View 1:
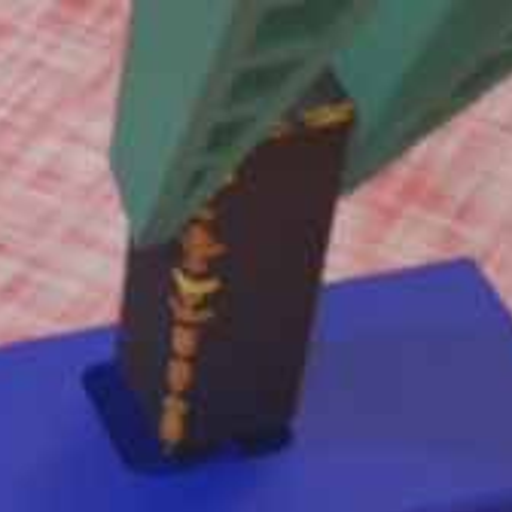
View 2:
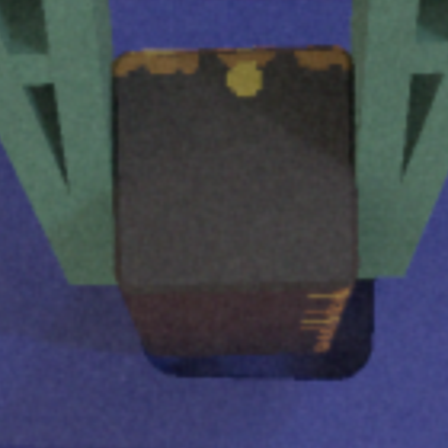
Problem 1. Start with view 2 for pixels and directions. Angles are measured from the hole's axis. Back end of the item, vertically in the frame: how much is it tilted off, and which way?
6°, up

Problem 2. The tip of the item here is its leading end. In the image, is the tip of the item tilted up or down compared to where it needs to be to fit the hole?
down

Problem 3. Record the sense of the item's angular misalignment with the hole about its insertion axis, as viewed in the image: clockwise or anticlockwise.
anticlockwise

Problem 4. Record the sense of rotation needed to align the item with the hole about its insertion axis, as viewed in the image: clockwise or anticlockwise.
clockwise

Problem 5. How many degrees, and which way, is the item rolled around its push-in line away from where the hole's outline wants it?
3° counterclockwise.

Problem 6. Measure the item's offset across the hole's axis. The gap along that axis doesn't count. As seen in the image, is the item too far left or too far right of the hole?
Too far left

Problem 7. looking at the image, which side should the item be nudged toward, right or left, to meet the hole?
right

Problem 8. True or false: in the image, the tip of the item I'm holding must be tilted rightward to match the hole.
True

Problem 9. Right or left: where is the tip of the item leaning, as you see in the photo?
left
